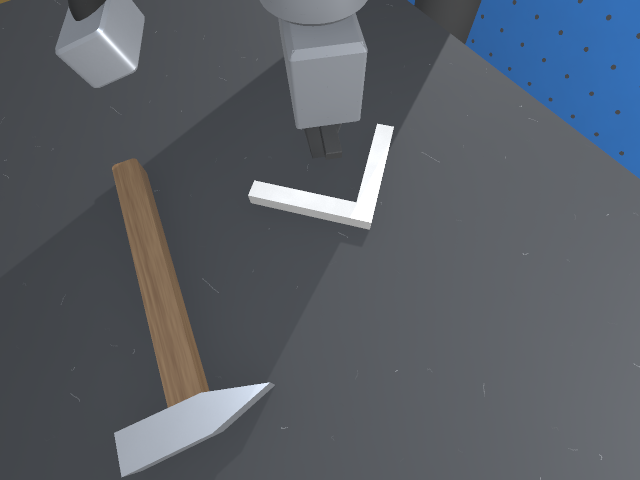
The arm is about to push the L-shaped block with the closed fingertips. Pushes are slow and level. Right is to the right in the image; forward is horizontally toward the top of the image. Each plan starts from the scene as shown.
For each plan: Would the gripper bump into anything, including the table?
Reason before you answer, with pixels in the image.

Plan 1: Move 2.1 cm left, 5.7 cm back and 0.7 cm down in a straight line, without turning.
Path of the gripper's tip: [319, 154] to [294, 215]
Height above the table: 0.7 cm to 0.0 cm
After 3.4 cm, a finger hits the L-shaped block at [297, 189].
Answer: Yes.

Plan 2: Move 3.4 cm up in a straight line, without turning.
Path of the gripper's tip: [319, 154] to [318, 125]
Height above the table: 0.7 cm to 4.1 cm
Nothing is in the way.
Answer: No.

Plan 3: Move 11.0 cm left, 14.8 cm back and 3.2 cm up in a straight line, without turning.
Path of the gripper's tip: [319, 154] to [140, 312]
Height above the table: 0.7 cm to 3.9 cm
Nothing is in the way.
Answer: No.

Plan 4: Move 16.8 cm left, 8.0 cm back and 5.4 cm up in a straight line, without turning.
Path of the gripper's tip: [319, 154] to [58, 202]
Height above the table: 0.7 cm to 6.1 cm
Nothing is in the way.
Answer: No.
